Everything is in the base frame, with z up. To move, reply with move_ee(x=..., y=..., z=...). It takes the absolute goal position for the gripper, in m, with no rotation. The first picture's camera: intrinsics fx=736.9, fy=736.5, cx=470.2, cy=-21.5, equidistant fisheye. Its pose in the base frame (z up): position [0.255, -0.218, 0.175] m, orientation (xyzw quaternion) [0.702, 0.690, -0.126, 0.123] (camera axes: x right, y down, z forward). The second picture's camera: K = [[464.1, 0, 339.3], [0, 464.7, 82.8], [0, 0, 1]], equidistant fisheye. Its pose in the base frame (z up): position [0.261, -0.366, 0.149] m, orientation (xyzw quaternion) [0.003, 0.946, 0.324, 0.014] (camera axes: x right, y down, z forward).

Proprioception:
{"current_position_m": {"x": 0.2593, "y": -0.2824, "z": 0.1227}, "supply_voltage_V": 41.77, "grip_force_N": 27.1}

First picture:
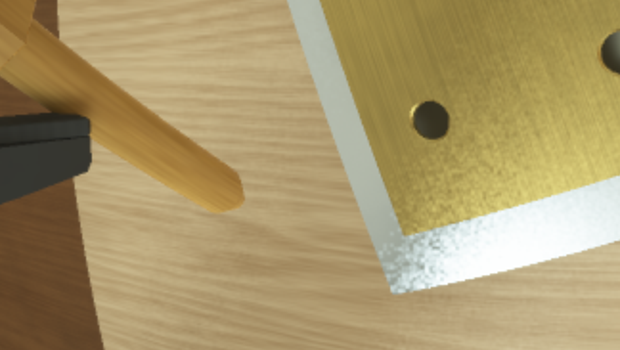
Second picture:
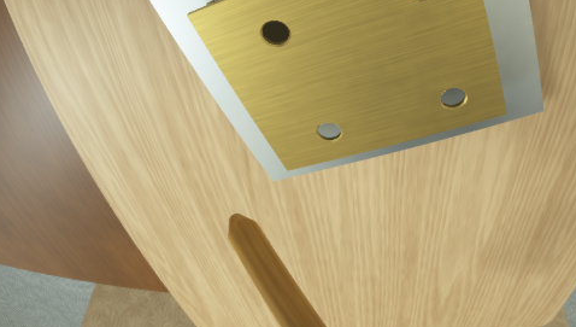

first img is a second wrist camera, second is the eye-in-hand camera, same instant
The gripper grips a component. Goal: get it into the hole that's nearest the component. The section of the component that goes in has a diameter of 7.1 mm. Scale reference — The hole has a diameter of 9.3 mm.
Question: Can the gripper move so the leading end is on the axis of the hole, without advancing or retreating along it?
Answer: move_ee(x=0.2600, y=-0.2830, z=0.1227)
